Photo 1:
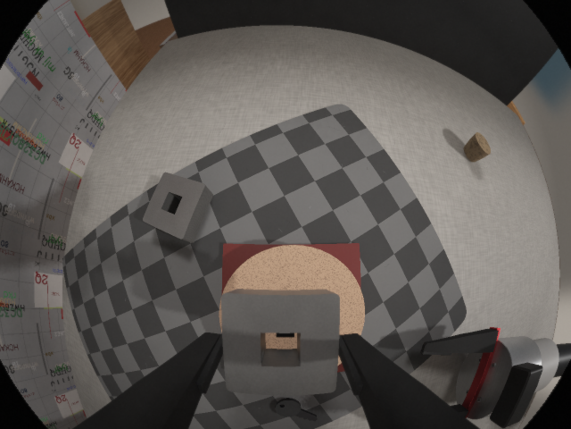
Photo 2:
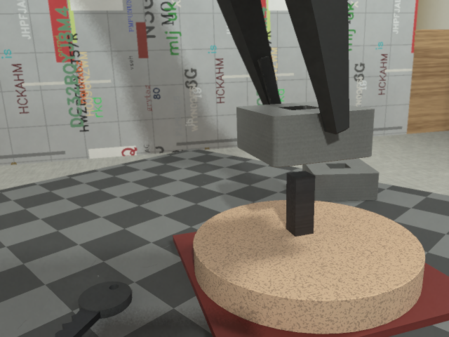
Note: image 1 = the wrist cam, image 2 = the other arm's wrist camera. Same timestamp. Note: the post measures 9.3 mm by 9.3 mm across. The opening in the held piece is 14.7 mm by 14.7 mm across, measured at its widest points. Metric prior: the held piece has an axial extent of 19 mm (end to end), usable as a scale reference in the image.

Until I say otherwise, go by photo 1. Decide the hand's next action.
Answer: It's lined up and straight, so slide it straight on.
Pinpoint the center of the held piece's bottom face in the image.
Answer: (281, 335)
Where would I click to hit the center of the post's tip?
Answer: (285, 329)
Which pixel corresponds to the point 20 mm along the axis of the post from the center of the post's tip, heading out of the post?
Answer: (285, 342)
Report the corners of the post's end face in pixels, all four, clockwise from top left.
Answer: (276, 320), (294, 320), (294, 337), (276, 337)
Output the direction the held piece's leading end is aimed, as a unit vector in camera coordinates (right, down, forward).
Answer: [0.00, 0.27, 0.96]
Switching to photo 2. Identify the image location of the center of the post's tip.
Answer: (300, 174)
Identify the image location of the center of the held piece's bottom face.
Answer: (299, 151)
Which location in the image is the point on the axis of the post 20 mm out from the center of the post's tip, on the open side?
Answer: (301, 129)
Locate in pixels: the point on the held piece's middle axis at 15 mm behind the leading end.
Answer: (299, 117)
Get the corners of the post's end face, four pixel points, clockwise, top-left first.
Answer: (286, 172), (304, 170), (315, 175), (296, 178)
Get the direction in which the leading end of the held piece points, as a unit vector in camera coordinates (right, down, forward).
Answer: [0.03, 0.97, 0.25]
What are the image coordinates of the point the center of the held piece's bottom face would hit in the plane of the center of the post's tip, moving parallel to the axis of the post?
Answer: (298, 173)
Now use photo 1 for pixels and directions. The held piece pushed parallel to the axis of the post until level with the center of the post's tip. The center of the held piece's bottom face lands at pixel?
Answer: (281, 329)
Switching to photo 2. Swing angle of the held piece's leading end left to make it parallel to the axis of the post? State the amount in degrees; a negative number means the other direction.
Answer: 0
